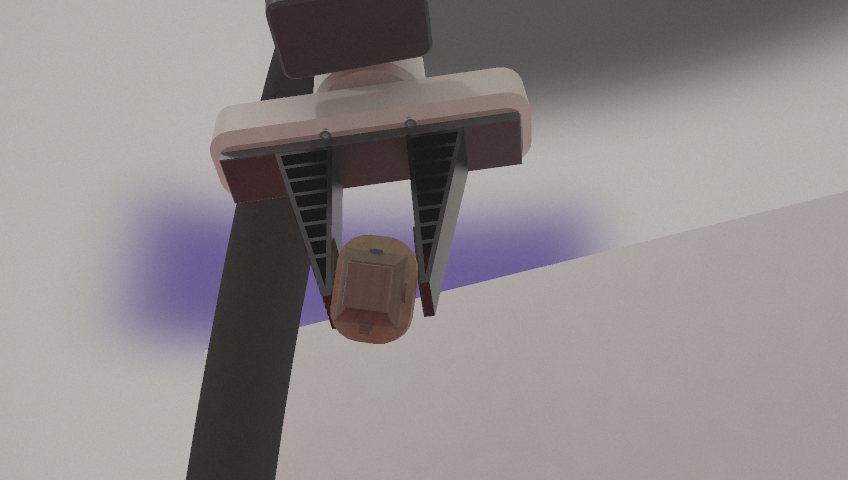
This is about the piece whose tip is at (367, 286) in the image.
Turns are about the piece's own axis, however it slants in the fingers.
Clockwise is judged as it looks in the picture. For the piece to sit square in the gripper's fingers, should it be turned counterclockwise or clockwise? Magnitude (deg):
15.2 degrees counterclockwise
